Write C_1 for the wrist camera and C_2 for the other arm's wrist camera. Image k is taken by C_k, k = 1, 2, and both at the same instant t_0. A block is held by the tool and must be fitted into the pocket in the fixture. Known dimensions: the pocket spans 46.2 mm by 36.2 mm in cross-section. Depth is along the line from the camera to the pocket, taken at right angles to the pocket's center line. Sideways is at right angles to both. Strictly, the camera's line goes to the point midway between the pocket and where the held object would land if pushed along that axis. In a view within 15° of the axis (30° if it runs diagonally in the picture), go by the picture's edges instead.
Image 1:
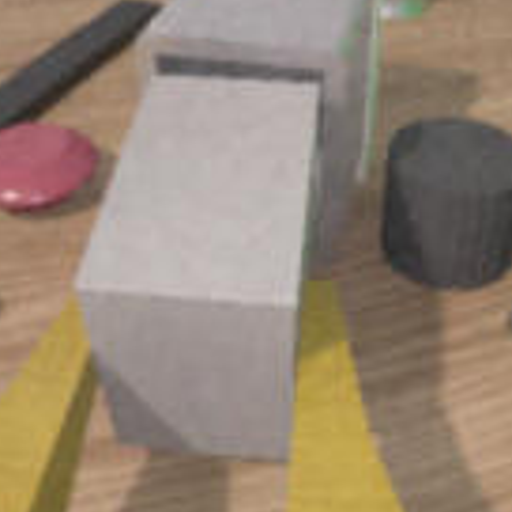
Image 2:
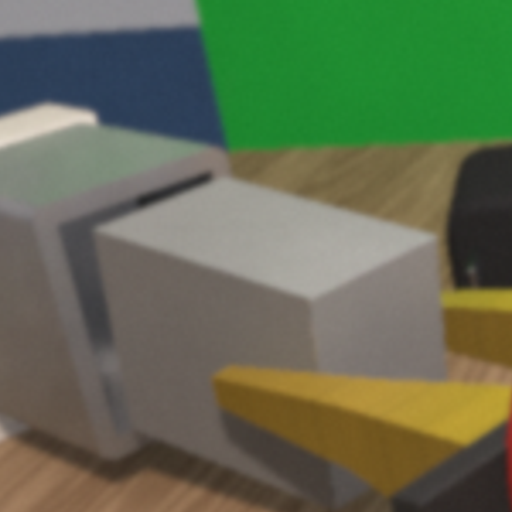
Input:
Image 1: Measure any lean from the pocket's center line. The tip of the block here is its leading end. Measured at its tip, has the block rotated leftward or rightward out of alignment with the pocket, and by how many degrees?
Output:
Leftward, 8°

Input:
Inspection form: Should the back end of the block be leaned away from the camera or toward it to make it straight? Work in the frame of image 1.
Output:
The back end should be leaned 4° toward the camera.

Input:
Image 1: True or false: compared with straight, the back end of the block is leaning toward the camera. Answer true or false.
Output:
false
